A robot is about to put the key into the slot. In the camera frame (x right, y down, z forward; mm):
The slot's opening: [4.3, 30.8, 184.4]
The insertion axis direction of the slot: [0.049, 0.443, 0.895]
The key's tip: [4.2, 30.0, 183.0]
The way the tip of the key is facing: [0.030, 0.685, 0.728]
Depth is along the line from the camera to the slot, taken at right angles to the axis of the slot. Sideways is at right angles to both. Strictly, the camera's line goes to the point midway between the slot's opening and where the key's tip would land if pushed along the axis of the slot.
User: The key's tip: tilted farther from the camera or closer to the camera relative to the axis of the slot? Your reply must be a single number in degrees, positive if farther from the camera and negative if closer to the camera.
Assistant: -17
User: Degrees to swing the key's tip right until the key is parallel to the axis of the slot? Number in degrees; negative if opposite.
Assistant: +2
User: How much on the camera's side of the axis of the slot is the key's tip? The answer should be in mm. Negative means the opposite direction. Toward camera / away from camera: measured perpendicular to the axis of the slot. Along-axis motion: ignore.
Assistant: -0.1
